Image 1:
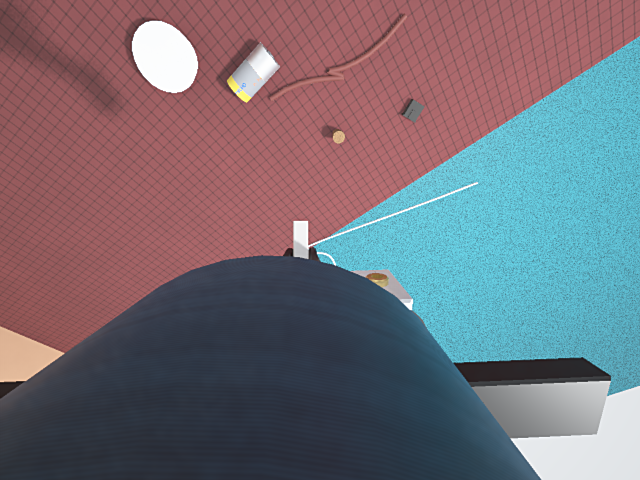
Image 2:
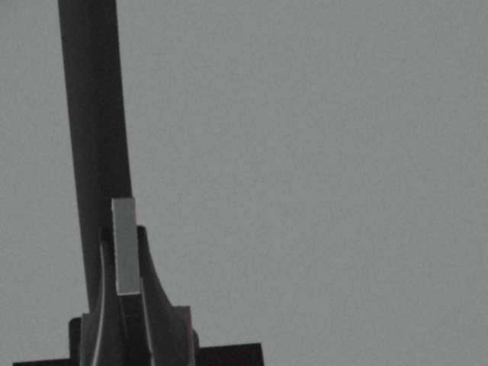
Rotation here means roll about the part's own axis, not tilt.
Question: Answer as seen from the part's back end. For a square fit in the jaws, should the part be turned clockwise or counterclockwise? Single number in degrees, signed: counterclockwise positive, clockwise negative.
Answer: 0

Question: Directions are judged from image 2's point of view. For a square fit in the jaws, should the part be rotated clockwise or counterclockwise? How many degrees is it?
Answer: 0°
